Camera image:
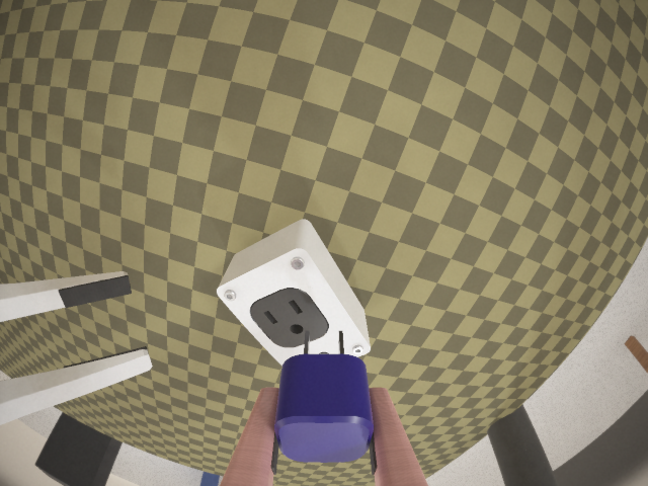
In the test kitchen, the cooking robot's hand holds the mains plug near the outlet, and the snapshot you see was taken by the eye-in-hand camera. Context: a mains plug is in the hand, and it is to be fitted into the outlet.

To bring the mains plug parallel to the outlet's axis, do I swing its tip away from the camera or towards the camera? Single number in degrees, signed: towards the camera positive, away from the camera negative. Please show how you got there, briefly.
If it were straight, the mains plug would be seen about 46° from end-on
It's seen about 46° from end-on
Its tail end leans 46 - 46 = 0°
Answer: 0
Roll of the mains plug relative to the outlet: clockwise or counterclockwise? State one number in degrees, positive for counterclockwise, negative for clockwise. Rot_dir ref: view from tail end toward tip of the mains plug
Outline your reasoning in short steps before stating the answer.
Across its tip, its midline runs from (306, 344) to (341, 344)
Matched to the outlet, that would run from (308, 350) to (340, 339)
So it's rolled about 29° clockwise
Answer: -29
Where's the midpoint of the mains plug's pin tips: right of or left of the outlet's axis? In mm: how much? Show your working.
Tip at (323, 345), outlet at (289, 320)
Gap along the axis ≈ 14.4 mm
Pushed straight in, it lands at (323, 321)
Its miss has a component of 34.6 px right
Scale that way ≈ 2.32 px/mm
Offset = 34.6 / 2.32 = 14.9 mm
Answer: 14.9 mm right
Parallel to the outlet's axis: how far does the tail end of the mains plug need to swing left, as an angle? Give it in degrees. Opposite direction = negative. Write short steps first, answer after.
Tip at (323, 345)
30 mm back along its center line: (323, 408)
If it were straight, that would be at (323, 408)
The difference has a component of 0.0 px right
At about 3.07 px/mm, that's 0.0 / 3.07 = 0.0 mm
Its tail end leans asin(0.0 / 30) = 0° that way
Answer: 0
